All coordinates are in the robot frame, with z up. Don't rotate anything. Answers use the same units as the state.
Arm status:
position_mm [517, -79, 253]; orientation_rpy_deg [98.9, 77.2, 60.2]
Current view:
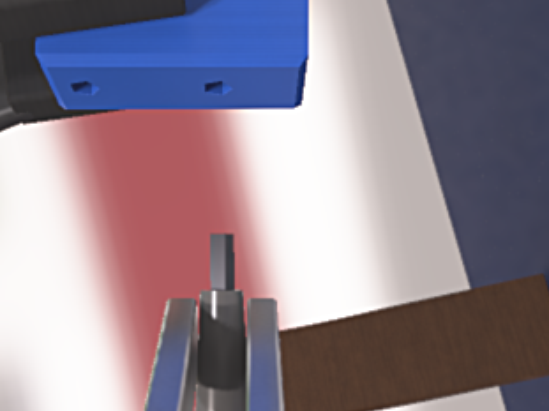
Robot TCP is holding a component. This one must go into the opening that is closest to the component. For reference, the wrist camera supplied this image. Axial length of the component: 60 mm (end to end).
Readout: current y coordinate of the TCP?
-79

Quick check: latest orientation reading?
[98.9, 77.2, 60.2]
